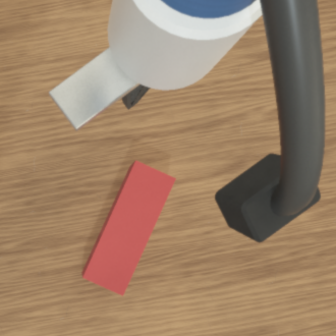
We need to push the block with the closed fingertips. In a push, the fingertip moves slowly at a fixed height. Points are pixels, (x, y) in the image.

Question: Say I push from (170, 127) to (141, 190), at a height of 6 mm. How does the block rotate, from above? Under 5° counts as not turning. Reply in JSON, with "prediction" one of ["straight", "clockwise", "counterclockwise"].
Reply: {"prediction": "straight"}
